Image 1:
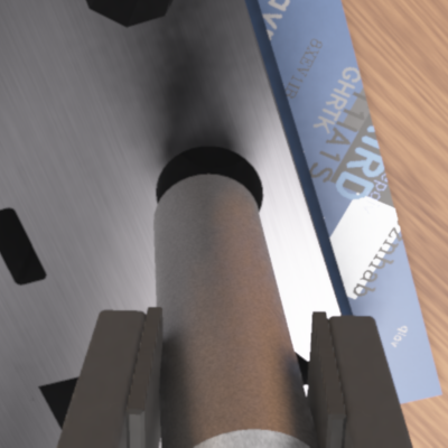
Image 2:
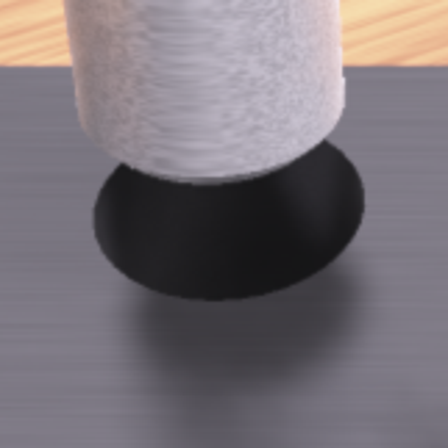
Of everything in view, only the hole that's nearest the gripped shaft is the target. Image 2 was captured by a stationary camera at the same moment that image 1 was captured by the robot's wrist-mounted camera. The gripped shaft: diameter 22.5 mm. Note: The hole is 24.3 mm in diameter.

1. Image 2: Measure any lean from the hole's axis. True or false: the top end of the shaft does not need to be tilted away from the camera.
True
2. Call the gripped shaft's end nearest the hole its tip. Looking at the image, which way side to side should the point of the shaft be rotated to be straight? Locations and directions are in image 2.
Right
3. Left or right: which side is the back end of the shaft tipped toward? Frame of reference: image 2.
Right
